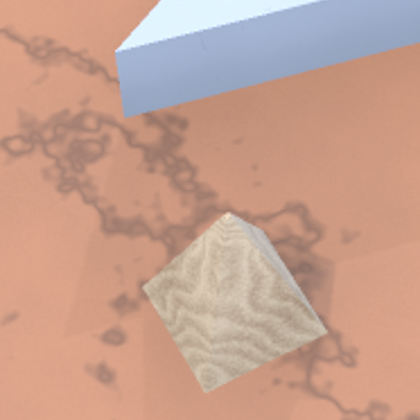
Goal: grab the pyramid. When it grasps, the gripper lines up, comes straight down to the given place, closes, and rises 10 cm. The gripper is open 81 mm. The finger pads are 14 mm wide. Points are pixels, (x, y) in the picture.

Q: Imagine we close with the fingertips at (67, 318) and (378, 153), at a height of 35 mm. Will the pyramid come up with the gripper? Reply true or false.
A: true
